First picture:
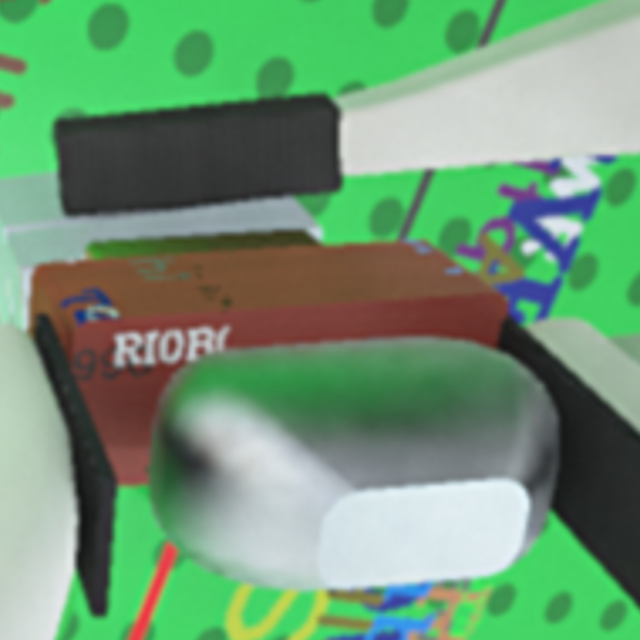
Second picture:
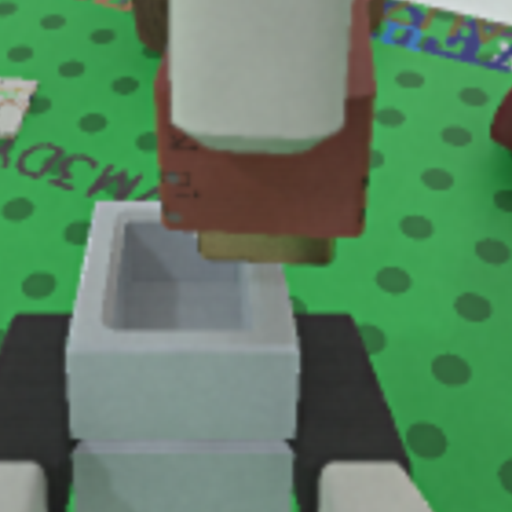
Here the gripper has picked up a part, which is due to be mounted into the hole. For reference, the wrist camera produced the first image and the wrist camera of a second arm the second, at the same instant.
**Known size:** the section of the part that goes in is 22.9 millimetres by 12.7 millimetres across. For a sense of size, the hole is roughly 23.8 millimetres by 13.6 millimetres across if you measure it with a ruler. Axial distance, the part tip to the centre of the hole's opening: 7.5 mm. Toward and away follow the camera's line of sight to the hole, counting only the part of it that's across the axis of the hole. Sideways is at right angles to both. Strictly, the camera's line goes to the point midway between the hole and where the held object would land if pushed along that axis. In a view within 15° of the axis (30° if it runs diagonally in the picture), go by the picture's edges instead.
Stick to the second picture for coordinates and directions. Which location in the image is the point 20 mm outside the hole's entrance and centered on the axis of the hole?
(182, 81)
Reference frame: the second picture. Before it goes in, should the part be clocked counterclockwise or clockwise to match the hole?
counterclockwise
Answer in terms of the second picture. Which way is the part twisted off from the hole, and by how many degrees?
Clockwise, 7°
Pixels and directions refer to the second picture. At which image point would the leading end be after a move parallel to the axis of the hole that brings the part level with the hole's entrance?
(267, 262)
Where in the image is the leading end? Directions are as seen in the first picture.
(189, 290)
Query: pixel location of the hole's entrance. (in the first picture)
(175, 340)
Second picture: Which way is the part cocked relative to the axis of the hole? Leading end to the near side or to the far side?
far side
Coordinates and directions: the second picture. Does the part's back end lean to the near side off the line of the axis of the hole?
yes
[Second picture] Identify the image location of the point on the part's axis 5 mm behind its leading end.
(271, 156)
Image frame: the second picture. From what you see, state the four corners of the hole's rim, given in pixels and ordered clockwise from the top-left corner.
(124, 213), (240, 213), (255, 325), (110, 325)
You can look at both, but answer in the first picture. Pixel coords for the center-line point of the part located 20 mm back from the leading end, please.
(278, 383)
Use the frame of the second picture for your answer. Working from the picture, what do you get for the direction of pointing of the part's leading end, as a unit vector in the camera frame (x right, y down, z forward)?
[0.04, 0.85, 0.53]
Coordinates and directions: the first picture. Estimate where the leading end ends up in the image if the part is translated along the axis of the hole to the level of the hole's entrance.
(170, 262)
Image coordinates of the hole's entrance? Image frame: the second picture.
(182, 262)
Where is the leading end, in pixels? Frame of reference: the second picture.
(270, 199)
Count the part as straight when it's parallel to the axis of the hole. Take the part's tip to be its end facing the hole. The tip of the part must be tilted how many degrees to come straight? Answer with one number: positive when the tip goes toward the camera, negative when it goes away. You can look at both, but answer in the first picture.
-5°
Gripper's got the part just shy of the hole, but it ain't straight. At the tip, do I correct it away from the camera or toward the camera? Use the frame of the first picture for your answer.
Away
